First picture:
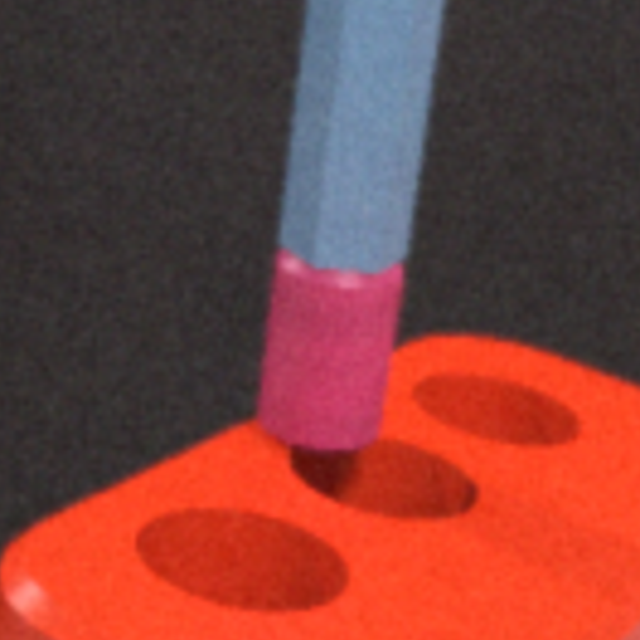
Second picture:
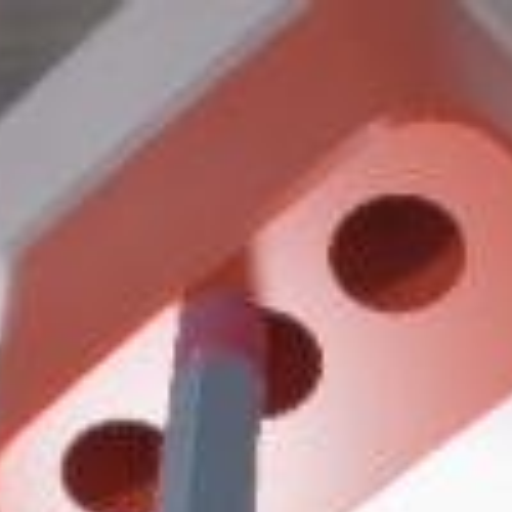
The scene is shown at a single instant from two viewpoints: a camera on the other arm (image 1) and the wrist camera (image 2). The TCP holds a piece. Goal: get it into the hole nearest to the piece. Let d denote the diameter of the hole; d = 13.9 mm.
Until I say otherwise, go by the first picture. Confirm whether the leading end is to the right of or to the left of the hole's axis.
Left
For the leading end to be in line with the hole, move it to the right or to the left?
Right
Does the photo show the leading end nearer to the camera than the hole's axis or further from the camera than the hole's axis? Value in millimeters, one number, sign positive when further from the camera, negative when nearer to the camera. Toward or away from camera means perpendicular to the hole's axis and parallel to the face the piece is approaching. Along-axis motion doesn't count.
3.6
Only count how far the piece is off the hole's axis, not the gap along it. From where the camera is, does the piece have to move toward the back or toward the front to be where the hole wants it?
front
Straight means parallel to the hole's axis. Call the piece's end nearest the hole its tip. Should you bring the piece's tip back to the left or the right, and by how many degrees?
The left, 4°
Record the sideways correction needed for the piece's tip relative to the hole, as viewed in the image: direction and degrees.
Left, 4°
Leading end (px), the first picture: [317, 435]
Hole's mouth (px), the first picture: [383, 475]
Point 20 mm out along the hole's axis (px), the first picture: [443, 207]
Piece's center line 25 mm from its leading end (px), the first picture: [362, 99]
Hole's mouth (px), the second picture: [256, 365]
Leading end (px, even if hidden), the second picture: [222, 322]
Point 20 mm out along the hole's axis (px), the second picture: [264, 466]
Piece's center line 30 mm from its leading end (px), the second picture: [208, 478]
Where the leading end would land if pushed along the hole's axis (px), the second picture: [221, 321]
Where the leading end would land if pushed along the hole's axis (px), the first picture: [316, 440]
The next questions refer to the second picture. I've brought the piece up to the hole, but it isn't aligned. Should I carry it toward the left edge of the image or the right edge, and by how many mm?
The right edge, 3.1 mm
